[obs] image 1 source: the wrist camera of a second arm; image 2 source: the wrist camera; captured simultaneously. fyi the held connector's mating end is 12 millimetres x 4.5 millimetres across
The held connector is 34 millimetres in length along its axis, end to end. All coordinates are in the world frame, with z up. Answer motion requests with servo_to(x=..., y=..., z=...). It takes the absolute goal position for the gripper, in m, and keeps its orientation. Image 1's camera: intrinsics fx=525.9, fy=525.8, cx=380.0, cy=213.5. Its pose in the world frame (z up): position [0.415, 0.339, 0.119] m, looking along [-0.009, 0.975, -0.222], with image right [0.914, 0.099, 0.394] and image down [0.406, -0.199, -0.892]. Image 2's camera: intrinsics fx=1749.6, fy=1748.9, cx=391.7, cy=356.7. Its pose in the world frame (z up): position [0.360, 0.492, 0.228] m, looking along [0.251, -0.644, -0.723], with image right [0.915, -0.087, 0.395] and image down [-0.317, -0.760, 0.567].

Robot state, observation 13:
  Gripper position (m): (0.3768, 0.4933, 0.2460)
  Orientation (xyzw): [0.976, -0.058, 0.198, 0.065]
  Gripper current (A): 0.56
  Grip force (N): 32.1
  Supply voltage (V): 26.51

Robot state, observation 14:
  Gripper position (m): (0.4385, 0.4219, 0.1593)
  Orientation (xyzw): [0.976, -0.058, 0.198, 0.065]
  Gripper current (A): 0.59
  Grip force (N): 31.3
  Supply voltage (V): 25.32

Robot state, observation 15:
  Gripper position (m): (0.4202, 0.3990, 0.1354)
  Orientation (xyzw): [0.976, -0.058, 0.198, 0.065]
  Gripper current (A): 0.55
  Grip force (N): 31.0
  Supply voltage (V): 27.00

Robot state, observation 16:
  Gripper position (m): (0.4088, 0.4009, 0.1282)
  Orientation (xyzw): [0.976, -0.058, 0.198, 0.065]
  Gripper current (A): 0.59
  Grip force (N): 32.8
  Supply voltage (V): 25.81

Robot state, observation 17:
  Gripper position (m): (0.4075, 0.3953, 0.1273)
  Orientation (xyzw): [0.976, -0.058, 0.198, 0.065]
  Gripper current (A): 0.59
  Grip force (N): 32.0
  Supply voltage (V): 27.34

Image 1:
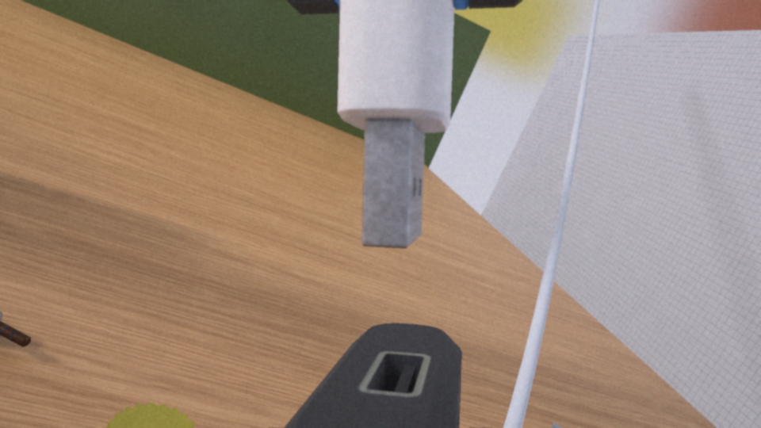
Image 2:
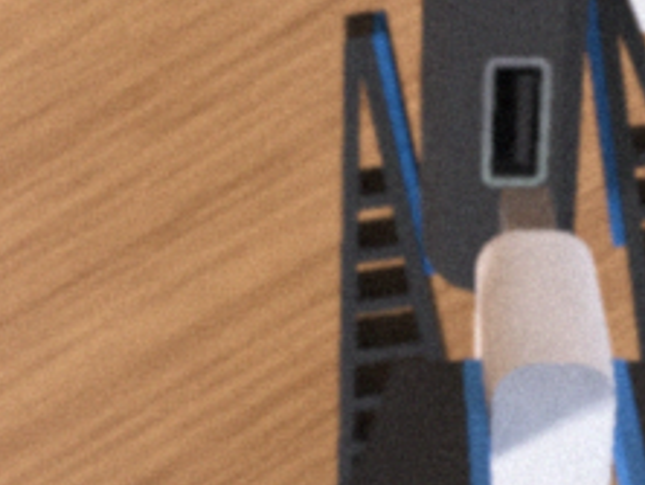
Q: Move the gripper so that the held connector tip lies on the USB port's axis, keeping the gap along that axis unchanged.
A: servo_to(x=0.4083, y=0.4007, z=0.1267)
